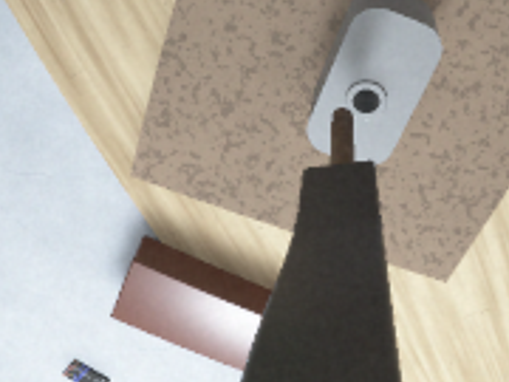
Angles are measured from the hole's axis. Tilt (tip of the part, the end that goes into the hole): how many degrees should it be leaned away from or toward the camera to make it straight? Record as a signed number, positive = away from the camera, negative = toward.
-5°
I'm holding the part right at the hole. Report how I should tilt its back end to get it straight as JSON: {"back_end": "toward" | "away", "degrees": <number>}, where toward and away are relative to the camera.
{"back_end": "away", "degrees": 5}
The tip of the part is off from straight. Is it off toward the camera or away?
away
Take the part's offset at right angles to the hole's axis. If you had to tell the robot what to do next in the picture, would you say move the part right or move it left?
I'd say move it right.
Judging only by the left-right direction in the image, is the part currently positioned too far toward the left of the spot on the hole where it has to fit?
Yes
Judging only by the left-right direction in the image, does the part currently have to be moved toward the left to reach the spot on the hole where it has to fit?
No
